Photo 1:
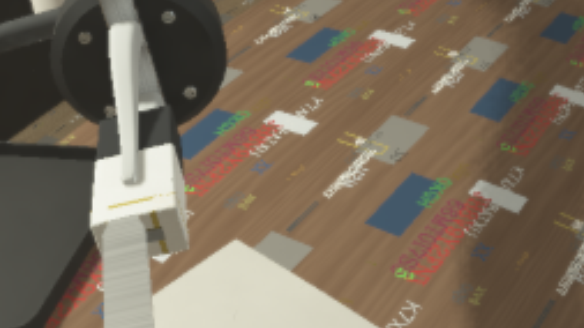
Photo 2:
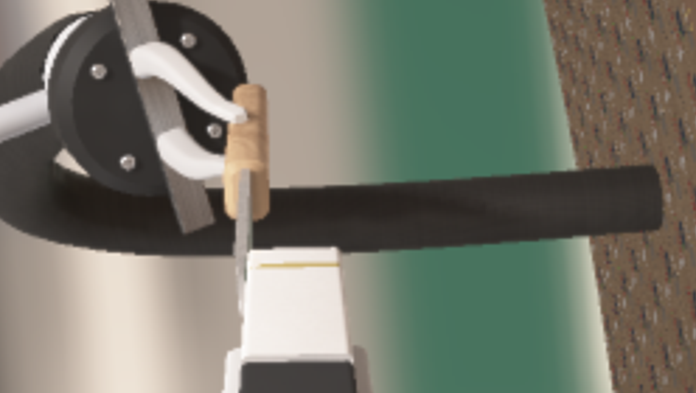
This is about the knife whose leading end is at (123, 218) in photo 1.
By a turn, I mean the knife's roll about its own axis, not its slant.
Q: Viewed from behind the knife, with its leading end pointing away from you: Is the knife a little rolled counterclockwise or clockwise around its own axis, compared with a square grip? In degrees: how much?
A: 12.0° counterclockwise
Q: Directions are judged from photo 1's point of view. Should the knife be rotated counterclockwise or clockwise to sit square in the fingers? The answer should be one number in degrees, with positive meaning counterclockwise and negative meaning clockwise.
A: -12.0
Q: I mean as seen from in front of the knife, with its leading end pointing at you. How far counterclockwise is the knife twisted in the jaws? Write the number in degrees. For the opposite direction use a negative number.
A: -12.0
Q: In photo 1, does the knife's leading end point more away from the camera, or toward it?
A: away
